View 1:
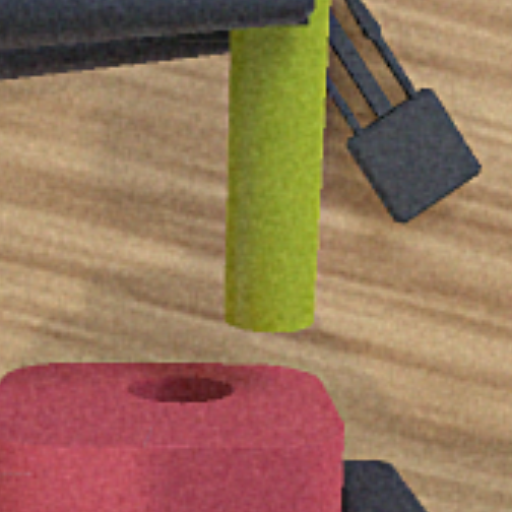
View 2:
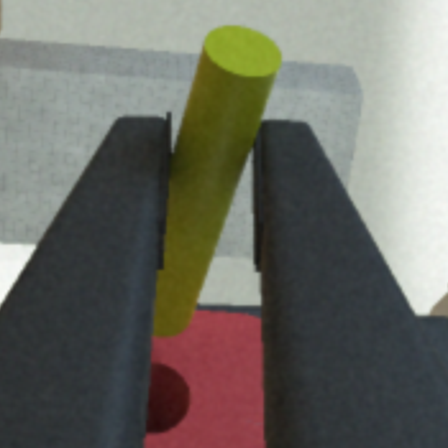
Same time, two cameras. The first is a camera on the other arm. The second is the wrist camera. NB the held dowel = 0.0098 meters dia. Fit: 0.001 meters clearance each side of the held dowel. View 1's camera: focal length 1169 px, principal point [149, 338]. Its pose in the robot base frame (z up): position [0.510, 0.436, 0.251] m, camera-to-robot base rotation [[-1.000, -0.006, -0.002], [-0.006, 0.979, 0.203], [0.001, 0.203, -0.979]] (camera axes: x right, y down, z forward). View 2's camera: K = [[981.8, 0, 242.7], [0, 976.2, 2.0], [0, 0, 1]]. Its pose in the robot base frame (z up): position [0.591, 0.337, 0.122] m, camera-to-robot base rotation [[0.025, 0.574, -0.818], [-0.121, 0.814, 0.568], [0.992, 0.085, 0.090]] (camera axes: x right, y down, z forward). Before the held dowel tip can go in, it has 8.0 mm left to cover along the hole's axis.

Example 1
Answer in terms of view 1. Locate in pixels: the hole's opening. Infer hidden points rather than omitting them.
[180, 388]
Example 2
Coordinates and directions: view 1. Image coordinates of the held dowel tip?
[268, 318]
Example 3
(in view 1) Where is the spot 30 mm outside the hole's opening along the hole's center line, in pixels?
[184, 110]
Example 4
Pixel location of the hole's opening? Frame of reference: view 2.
[150, 397]
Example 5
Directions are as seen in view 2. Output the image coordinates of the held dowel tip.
[160, 309]
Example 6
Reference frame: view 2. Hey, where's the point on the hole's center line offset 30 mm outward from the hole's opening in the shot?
[167, 262]
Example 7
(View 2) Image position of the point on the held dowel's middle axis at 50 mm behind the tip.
[241, 56]
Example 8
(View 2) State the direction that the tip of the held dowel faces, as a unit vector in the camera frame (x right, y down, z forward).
[-0.24, 0.79, 0.56]
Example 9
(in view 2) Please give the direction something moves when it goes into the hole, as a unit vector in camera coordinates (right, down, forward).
[-0.13, 0.81, 0.57]
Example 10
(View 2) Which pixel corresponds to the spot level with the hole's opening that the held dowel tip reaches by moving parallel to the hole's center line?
[156, 342]
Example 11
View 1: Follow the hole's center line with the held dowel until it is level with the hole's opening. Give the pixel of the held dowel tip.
[266, 390]
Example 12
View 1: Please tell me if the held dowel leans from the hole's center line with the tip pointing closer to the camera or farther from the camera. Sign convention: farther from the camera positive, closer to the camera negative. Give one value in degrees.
+7
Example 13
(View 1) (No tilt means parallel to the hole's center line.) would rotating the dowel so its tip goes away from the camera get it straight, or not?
no
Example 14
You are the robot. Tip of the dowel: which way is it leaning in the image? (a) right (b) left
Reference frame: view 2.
b
